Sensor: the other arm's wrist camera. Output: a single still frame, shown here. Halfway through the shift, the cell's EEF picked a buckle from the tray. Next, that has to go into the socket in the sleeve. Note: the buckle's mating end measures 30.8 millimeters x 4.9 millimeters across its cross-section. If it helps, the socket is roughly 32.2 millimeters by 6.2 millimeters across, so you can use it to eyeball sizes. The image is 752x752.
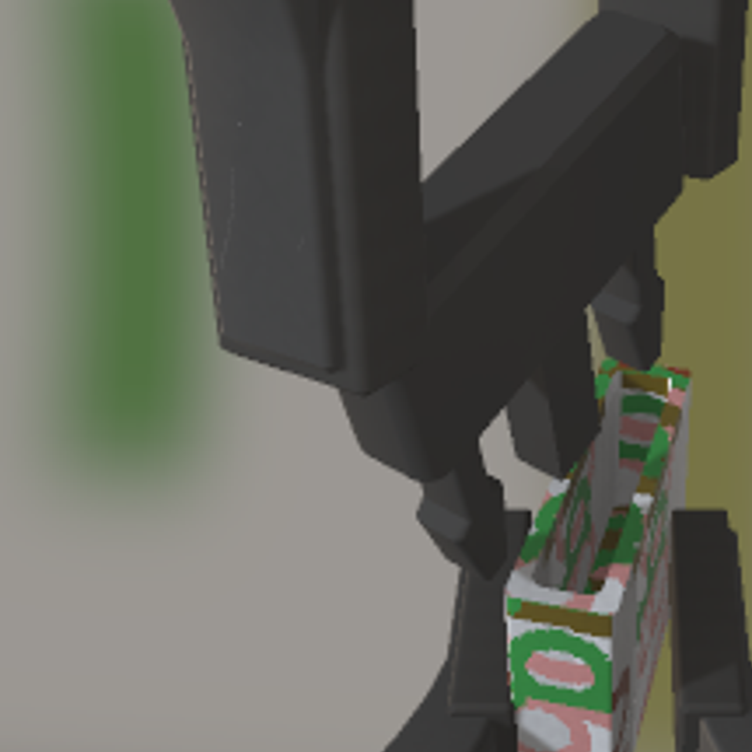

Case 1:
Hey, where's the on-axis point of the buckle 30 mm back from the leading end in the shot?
(517, 200)

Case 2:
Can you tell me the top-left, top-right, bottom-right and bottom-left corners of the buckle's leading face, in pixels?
(619, 332), (663, 351), (488, 583), (441, 556)

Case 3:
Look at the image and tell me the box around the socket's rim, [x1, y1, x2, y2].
[527, 368, 674, 597]

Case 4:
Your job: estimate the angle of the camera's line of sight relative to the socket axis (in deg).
50°

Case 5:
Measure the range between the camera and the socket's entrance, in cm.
11.5 cm

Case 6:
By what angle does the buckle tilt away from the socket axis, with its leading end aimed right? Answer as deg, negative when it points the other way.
+4

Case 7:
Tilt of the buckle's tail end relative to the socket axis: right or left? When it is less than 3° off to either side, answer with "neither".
Left

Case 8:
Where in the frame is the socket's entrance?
(609, 469)

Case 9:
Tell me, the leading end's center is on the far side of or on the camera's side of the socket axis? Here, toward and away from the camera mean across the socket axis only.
Camera's side

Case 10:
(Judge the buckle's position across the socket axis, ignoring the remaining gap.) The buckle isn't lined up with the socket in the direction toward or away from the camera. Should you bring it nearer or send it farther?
Farther

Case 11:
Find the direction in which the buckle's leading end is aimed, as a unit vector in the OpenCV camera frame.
[0.06, 0.67, 0.74]

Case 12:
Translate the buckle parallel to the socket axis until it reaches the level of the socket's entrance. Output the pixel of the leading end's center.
(560, 500)

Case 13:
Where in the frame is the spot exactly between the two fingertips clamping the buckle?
(528, 239)

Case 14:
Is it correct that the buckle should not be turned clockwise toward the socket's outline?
Yes

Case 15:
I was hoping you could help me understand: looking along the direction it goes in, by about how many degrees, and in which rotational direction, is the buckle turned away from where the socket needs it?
20° clockwise

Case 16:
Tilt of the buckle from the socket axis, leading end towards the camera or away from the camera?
Away

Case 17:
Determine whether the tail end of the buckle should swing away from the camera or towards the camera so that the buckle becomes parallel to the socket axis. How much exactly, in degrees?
Away, 16°

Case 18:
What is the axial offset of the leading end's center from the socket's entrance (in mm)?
6.1 mm

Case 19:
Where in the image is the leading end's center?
(559, 447)
